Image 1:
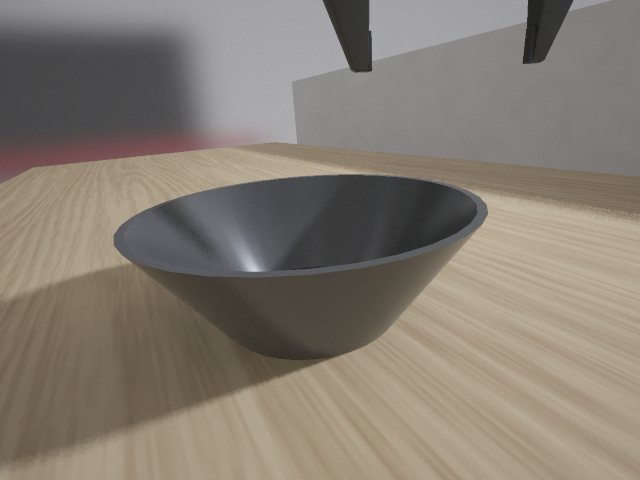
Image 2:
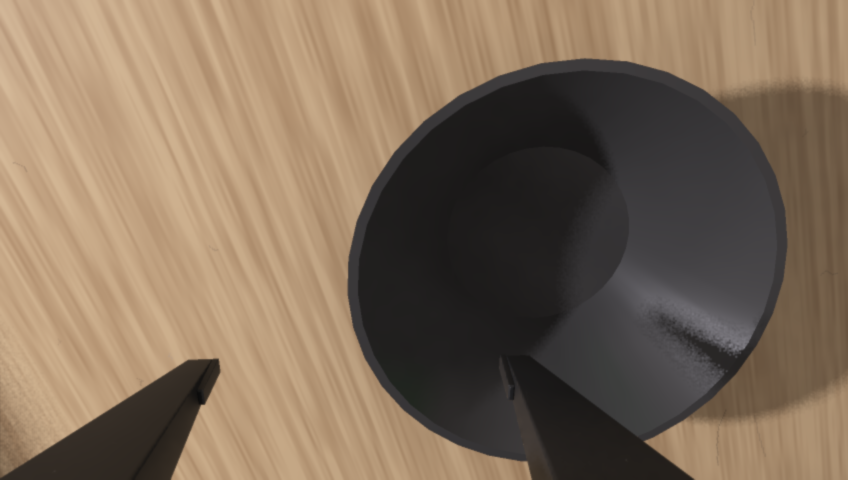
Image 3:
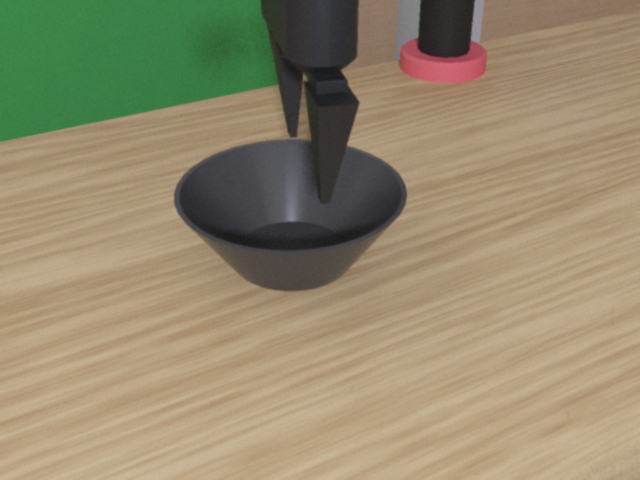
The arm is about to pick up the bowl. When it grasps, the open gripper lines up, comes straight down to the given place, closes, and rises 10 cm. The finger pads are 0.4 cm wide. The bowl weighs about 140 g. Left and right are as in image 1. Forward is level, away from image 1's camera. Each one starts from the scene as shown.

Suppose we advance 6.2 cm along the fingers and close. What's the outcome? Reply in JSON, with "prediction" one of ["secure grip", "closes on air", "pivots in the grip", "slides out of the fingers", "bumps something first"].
{"prediction": "pivots in the grip"}

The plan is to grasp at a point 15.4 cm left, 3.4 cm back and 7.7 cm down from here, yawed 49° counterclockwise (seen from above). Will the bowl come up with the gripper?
No

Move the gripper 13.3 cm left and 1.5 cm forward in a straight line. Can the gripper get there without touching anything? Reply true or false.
true

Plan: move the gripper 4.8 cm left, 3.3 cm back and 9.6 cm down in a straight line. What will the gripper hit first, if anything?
The bowl

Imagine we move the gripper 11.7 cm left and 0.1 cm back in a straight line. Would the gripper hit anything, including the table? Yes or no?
No
